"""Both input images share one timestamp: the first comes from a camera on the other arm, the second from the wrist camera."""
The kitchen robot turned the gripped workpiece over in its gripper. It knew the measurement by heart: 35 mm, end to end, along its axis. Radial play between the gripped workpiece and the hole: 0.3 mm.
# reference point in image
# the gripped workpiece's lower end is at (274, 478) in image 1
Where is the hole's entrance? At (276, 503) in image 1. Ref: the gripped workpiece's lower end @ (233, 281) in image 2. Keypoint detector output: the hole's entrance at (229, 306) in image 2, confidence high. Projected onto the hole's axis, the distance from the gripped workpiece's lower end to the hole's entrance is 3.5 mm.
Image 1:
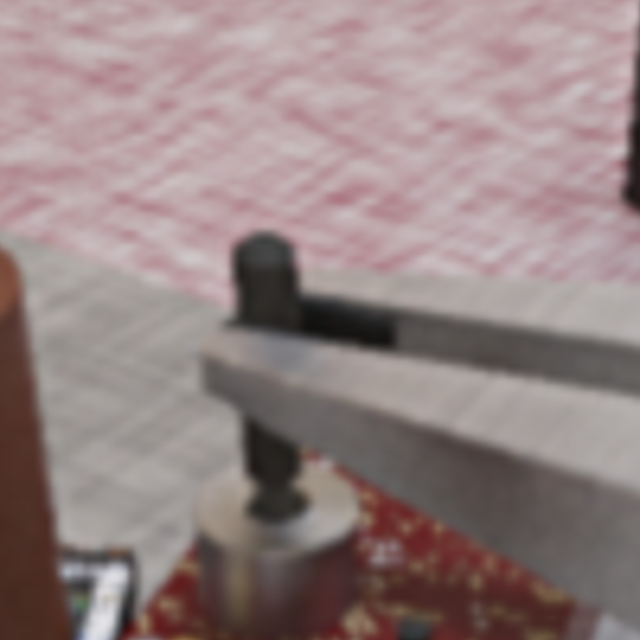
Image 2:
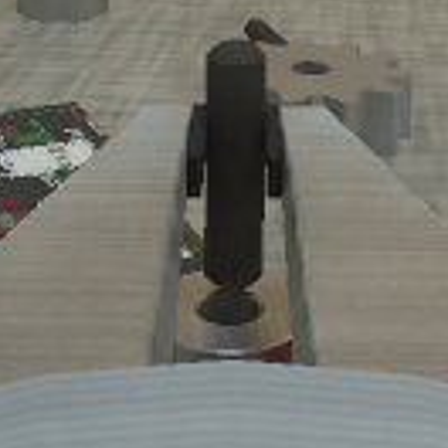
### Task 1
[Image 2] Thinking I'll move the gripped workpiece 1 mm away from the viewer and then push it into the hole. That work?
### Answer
No. That move goes the wrong way. Move the gripped workpiece 1 mm toward the viewer. Then push it straight in.
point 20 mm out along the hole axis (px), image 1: (271, 374)
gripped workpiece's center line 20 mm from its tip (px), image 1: (268, 347)
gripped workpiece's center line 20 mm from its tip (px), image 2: (235, 148)
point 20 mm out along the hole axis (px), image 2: (232, 173)
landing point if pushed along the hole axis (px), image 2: (232, 304)
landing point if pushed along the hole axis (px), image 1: (275, 500)
